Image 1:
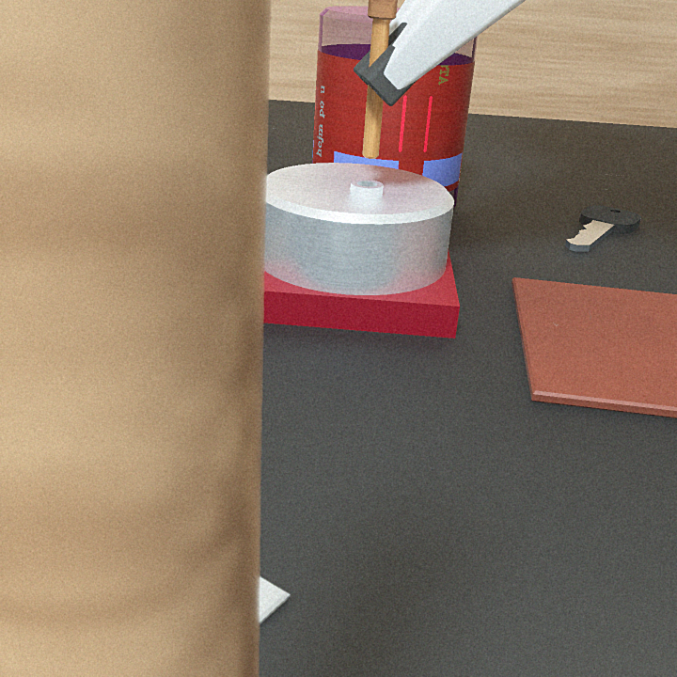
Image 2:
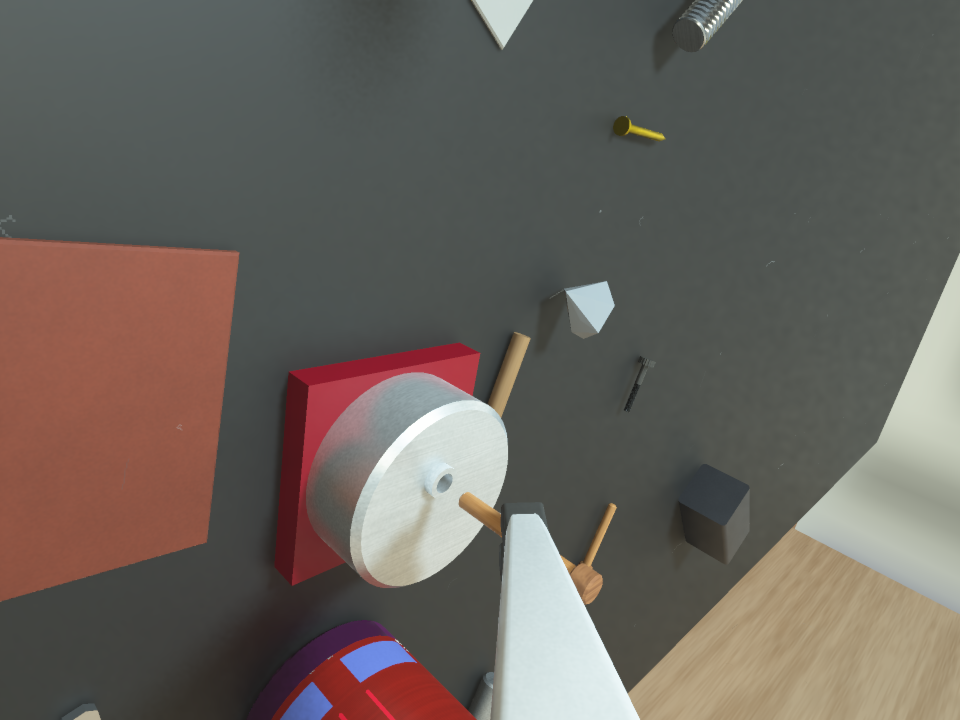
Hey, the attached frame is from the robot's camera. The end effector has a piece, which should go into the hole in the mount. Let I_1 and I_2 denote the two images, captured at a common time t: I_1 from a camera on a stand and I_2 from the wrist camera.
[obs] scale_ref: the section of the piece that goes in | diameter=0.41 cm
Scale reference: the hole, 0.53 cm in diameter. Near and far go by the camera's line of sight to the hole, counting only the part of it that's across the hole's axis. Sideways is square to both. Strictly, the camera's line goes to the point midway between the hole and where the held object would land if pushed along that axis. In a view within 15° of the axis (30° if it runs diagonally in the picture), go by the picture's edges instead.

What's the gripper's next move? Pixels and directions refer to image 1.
It's lined up and straight, so guide it straight in.
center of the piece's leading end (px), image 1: [370, 157]
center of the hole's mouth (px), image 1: [367, 183]
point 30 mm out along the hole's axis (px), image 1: [376, 61]
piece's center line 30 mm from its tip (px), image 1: [380, 32]
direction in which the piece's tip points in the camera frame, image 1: [-0.06, 0.89, 0.45]
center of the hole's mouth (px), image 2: [444, 483]
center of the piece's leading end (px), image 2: [462, 498]
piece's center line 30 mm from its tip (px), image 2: [562, 568]
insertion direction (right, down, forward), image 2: [-0.71, -0.36, 0.61]
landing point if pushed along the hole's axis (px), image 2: [443, 484]
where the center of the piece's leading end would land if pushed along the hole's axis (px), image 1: [368, 183]
